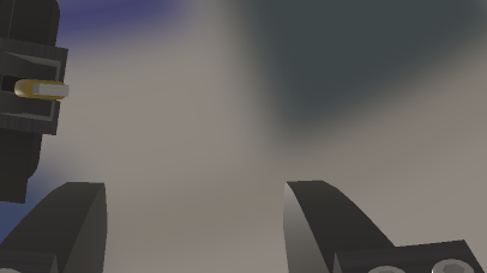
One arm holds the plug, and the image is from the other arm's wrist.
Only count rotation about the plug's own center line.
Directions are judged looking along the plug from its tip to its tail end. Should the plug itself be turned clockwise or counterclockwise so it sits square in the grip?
Clockwise

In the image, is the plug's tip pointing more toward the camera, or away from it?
Toward
